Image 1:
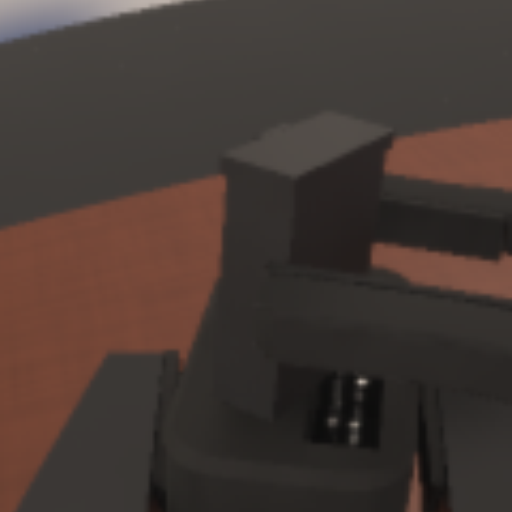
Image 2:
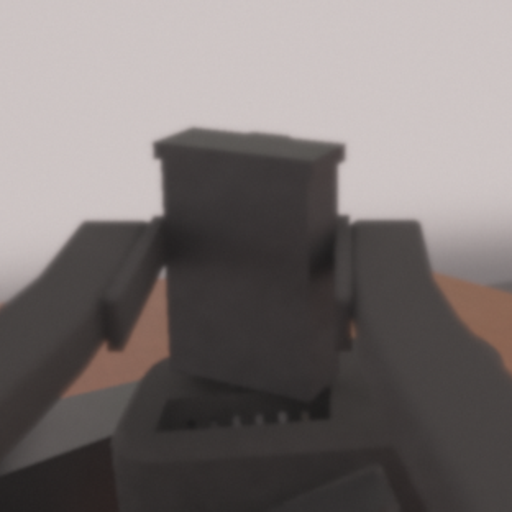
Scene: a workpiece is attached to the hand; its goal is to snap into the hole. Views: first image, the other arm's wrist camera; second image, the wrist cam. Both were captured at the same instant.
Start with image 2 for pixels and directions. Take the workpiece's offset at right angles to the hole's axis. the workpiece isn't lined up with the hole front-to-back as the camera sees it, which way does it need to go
forward, toward the camera
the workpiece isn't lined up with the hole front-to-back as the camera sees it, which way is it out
back, away from the camera
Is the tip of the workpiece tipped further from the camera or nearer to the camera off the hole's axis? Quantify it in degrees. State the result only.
further, 4°
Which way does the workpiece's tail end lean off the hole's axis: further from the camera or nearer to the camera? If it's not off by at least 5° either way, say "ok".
ok
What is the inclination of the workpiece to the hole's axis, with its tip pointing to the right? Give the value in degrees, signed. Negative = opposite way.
-4
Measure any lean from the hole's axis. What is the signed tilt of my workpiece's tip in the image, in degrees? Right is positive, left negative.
-4°
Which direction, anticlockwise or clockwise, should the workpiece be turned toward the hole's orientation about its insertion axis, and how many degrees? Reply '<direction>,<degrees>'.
anticlockwise,25
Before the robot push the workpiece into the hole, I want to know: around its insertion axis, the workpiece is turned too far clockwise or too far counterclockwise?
Too far clockwise
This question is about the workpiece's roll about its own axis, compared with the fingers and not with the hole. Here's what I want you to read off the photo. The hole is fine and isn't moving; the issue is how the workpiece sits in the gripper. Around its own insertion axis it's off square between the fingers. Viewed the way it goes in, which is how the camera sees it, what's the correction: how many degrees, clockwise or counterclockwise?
25 degrees counterclockwise
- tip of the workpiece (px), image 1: (287, 375)
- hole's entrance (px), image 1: (348, 391)
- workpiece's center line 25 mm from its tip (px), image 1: (311, 160)
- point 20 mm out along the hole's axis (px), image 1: (361, 230)
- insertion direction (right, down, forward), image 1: [-0.04, 0.76, 0.64]
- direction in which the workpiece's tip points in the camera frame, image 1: [-0.10, 0.81, 0.58]
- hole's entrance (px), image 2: (245, 408)
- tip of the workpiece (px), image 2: (254, 373)
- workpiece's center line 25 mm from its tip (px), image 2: (248, 161)
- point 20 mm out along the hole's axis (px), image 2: (226, 229)
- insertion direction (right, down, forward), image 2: [0.09, 0.98, 0.16]
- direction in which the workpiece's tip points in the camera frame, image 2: [0.01, 0.98, 0.22]
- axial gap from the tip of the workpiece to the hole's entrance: 1.0 mm
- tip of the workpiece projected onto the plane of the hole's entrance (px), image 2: (255, 381)
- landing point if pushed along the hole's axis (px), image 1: (287, 382)
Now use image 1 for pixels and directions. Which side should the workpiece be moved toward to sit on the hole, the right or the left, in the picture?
right
